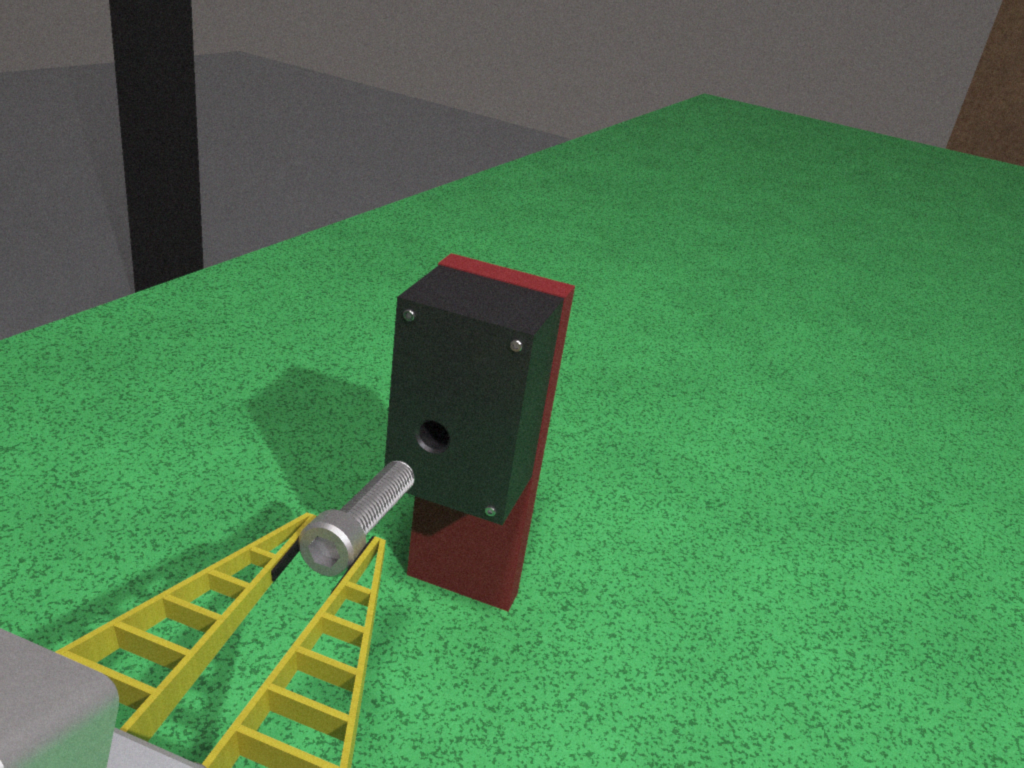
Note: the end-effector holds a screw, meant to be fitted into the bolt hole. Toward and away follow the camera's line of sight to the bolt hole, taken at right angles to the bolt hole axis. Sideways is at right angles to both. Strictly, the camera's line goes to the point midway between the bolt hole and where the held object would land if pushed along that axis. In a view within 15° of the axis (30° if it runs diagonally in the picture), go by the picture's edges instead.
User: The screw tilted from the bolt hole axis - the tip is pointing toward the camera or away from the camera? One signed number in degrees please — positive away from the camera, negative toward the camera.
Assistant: 7
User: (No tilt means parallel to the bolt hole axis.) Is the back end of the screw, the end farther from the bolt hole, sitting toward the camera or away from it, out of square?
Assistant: Toward the camera
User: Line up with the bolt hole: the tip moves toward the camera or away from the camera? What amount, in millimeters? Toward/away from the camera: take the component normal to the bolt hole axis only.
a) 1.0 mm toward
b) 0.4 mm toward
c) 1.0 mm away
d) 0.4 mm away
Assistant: a
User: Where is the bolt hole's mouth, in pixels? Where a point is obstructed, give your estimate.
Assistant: (432, 436)
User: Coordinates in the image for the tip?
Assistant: (399, 475)
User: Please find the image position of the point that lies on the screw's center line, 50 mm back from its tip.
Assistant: (332, 543)
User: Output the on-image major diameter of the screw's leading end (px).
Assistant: 32 px
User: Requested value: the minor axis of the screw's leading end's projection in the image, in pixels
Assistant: 27 px
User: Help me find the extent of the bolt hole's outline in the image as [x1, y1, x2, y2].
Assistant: [417, 422, 447, 450]
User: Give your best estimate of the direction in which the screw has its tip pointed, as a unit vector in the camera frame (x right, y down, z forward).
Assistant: [0.29, -0.32, 0.90]
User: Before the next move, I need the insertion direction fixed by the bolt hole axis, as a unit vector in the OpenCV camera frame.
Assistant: [0.33, -0.43, 0.84]
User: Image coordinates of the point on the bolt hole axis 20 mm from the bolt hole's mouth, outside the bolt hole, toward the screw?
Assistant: (410, 463)
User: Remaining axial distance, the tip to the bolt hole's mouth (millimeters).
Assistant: 27.3 mm
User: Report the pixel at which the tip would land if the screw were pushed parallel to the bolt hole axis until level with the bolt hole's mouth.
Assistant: (431, 438)
